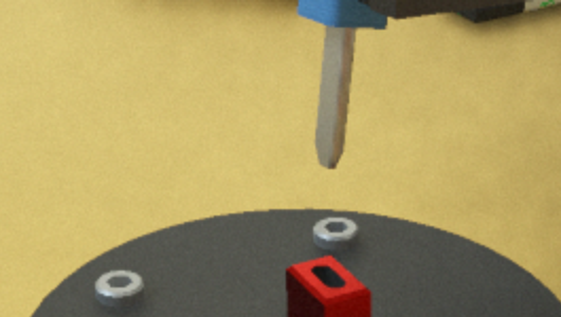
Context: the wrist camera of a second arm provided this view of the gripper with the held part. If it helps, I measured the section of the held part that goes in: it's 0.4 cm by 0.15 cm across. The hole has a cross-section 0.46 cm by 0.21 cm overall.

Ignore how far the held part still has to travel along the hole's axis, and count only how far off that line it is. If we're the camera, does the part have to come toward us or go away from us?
toward us

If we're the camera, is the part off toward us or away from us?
away from us

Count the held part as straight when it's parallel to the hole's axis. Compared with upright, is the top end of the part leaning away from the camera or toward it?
away

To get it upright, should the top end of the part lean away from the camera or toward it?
toward

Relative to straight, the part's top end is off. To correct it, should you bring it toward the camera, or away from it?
toward

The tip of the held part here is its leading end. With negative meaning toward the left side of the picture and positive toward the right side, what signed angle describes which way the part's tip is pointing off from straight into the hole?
-5°
